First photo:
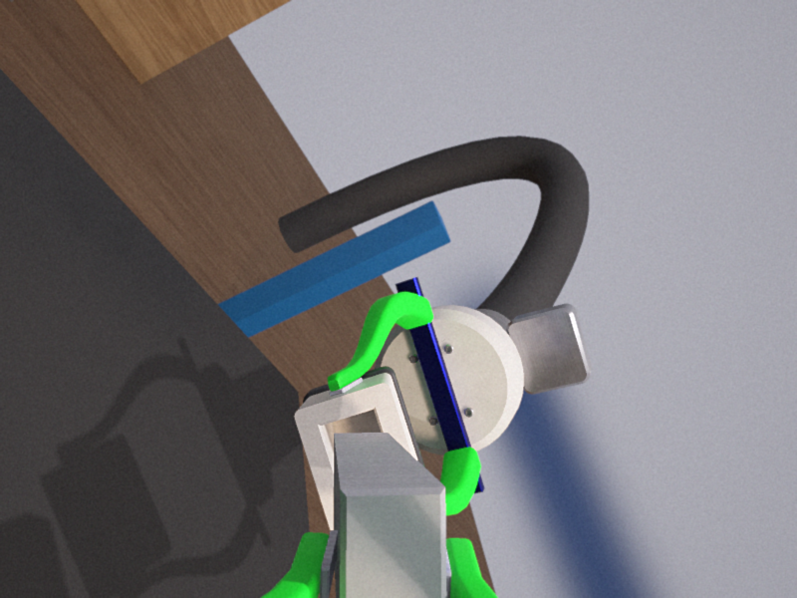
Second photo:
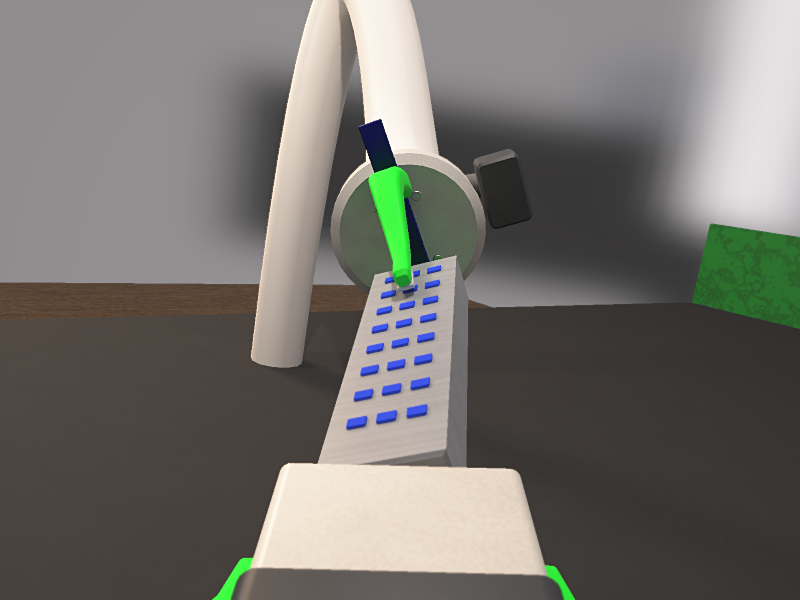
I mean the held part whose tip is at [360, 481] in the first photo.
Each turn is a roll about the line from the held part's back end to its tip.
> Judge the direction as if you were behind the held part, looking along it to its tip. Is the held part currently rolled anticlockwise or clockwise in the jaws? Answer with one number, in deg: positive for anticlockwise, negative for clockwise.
3
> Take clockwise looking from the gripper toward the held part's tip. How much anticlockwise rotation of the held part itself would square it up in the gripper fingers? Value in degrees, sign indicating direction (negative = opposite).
-3
